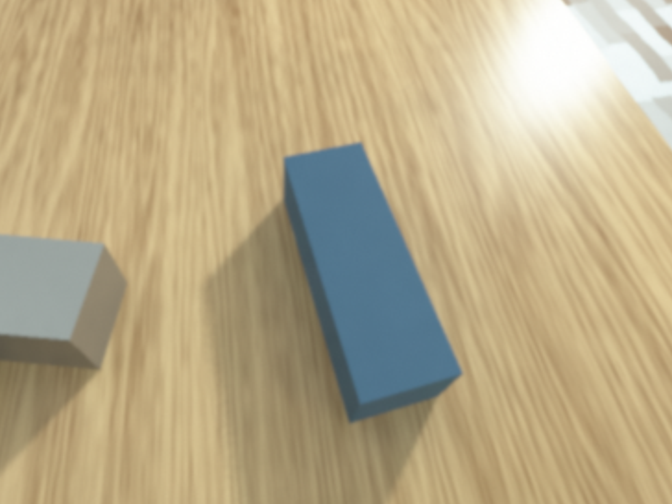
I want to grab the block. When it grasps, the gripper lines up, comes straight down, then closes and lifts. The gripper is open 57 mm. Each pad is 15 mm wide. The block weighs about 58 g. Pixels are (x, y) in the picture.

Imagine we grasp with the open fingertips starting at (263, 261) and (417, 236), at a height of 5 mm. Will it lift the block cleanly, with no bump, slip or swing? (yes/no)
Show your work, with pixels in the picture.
Way in: clear.
The fingers overlap it by 22 mm from their tips.
Width at the pads: 30 mm
Once gripped, the pads press on it head-on.
Weight: about 58 g
Center of mass: (355, 269), 12 mm horizontally from the middle of where it's gripped
The pads can hold that.
Answer: yes
